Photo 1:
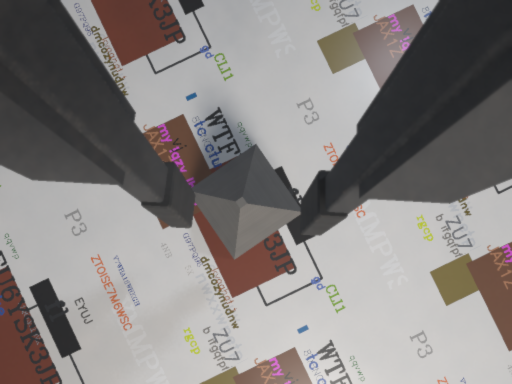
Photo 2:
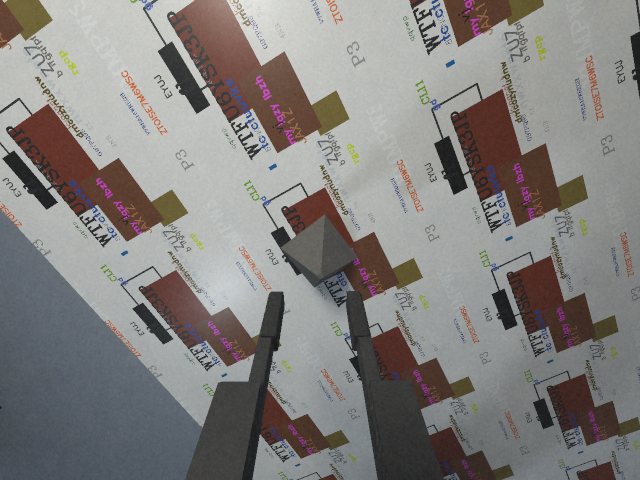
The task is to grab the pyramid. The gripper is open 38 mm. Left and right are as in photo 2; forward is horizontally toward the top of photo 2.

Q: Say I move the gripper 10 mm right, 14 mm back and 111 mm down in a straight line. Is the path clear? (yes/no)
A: no
